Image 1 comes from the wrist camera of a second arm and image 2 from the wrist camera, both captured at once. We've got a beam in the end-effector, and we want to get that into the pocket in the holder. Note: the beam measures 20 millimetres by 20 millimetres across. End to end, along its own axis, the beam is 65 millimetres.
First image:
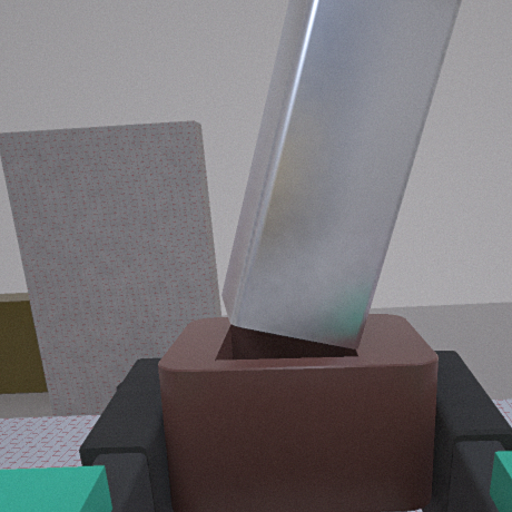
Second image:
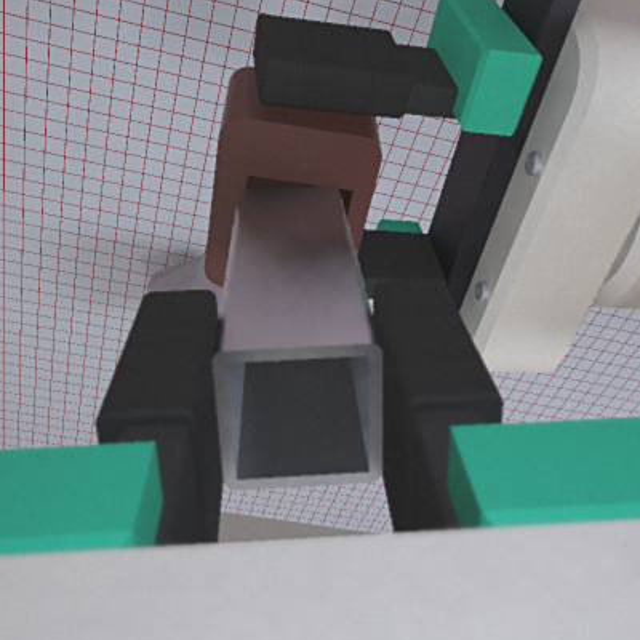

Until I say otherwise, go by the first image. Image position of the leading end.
(285, 319)
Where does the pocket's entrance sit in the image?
(287, 338)
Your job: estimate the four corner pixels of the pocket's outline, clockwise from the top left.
(230, 324), (345, 322), (358, 356), (214, 360)
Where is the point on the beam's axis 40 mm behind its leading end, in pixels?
(353, 60)
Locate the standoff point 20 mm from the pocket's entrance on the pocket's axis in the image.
(284, 214)
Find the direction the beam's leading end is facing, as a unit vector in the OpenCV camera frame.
[-0.26, 0.94, 0.23]
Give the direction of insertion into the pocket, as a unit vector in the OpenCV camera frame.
[0.01, 0.96, 0.26]
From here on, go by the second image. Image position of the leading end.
(290, 236)
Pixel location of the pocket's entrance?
(292, 226)
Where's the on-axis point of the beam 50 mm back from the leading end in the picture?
(297, 359)
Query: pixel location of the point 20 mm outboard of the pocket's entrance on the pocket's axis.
(291, 289)
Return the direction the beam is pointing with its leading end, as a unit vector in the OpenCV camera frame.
[-0.05, -0.39, 0.92]
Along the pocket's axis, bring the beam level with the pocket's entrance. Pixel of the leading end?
(291, 227)
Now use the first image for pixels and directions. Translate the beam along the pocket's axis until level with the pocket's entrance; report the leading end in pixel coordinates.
(286, 338)
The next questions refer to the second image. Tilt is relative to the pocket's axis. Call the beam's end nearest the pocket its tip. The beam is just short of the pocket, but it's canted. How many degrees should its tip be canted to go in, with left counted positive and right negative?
-1.5°
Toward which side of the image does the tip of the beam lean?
Left
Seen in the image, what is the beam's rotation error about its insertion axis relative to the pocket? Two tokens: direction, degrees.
anticlockwise 11.3
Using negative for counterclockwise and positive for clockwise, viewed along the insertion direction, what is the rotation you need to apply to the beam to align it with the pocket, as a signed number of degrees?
+11.3°
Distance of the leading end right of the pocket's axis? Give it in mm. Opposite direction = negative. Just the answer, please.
-0.3
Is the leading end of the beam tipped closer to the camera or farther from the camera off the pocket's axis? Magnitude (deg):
Farther, 15.7°
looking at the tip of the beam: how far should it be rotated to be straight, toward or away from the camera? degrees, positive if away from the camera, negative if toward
-15.7°
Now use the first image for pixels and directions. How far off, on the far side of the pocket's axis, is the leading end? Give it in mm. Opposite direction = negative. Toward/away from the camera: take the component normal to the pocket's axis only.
+0.3
